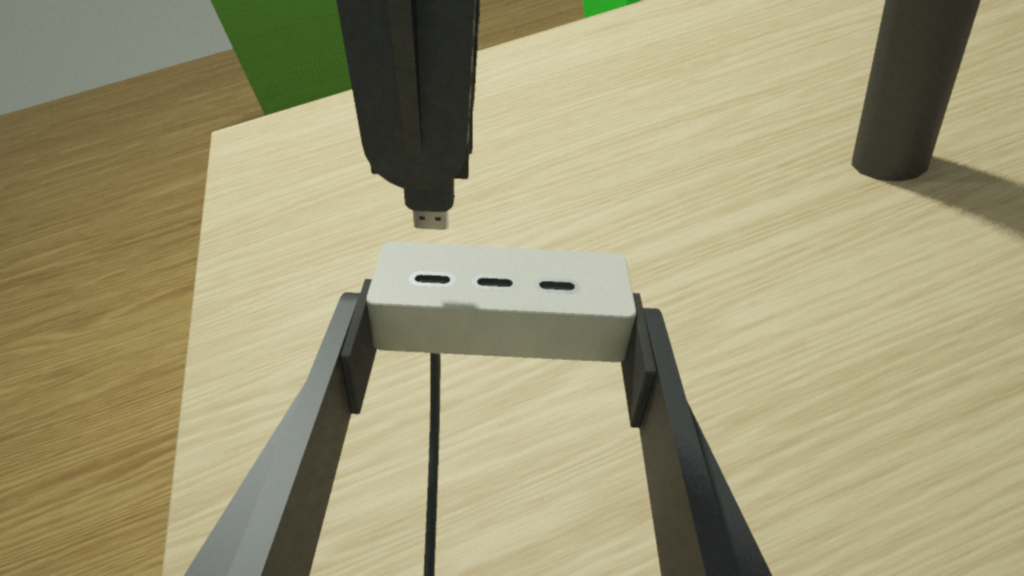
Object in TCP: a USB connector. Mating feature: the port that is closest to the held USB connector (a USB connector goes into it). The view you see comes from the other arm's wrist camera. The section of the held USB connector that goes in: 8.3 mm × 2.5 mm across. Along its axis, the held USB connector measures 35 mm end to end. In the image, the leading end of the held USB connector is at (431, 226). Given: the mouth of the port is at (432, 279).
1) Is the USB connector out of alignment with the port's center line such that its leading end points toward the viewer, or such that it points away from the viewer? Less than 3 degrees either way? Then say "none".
none
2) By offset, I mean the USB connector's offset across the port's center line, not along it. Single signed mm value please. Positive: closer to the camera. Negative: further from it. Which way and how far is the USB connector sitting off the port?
-1.7
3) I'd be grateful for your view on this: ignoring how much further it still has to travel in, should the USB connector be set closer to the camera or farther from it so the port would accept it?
closer
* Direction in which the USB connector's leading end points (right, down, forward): [-0.05, 0.74, 0.67]
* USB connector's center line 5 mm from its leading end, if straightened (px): (430, 209)
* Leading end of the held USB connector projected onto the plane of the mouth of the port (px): (433, 274)
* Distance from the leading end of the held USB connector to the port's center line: 1.8 mm
